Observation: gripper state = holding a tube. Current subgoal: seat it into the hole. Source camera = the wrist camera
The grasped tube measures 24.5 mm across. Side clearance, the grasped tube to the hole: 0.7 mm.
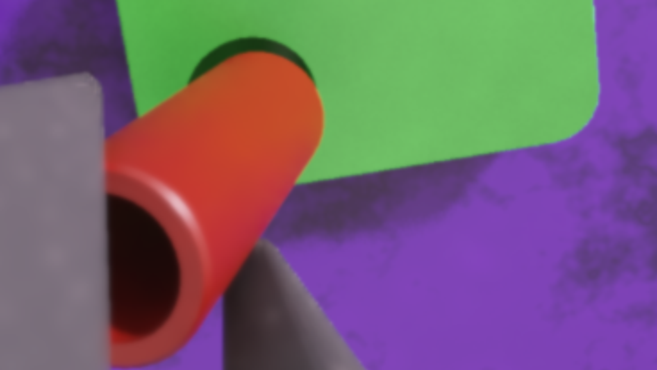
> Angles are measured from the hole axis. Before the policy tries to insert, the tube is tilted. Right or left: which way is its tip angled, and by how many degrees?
Right, 17 degrees

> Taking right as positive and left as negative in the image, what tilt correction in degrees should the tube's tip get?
-17°

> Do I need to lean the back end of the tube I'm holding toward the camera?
No.

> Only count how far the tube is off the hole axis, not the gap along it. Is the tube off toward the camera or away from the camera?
away from the camera
